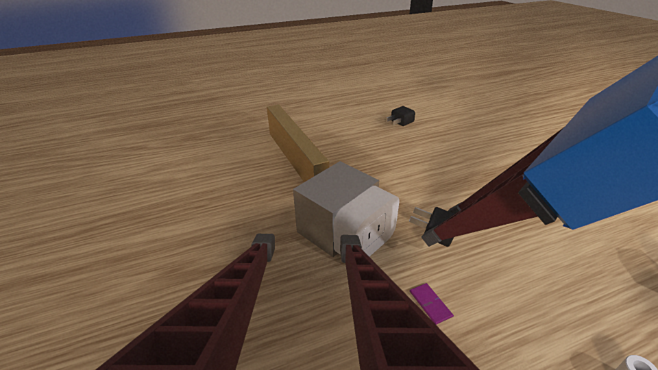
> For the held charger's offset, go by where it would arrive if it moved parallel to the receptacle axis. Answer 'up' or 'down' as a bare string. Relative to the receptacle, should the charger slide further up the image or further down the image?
down
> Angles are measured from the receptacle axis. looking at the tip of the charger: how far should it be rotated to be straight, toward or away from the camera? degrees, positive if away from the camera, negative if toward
+18.0°
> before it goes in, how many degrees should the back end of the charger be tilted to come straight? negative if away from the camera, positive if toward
+18.0°
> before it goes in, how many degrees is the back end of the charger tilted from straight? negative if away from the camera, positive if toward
-18.0°
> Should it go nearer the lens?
Yes
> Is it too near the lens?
No
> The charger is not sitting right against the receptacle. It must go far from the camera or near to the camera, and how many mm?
Near to the camera, by 24.4 mm.
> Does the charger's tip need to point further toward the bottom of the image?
No
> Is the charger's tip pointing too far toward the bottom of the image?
Yes
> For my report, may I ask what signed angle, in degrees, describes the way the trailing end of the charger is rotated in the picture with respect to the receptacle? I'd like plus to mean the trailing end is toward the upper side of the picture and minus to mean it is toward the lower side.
+6.0°
